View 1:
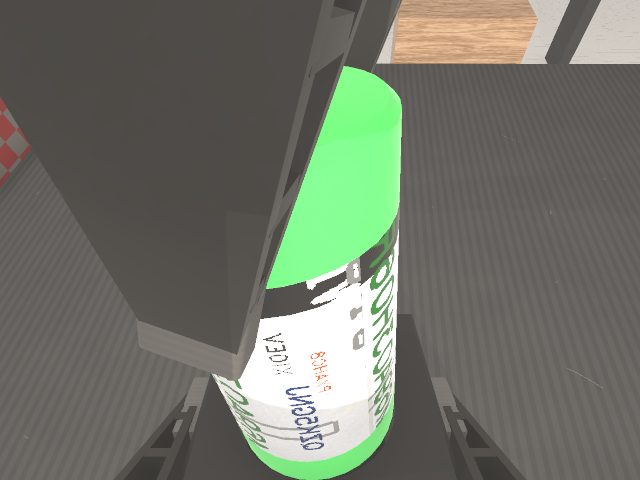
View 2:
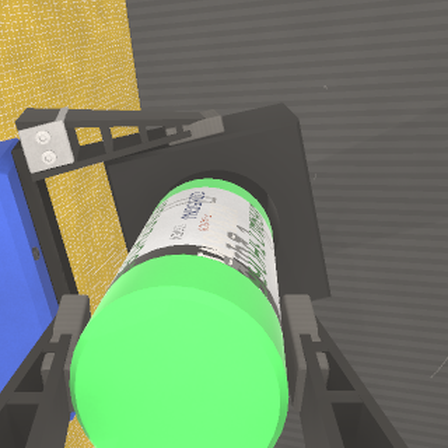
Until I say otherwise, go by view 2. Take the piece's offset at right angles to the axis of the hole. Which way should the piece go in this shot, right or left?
It should go right.
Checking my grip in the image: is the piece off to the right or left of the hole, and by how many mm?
Left, 2.5 mm
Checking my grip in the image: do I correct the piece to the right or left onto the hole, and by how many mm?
Right, 2.5 mm
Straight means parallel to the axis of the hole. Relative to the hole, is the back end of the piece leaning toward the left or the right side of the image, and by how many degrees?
Toward the left side, 7 degrees
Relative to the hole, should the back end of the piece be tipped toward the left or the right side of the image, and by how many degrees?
Toward the right side, 7 degrees
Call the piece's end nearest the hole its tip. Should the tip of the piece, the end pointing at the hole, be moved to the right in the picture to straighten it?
No
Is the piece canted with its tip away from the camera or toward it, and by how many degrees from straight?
Tip away from the camera, 6°
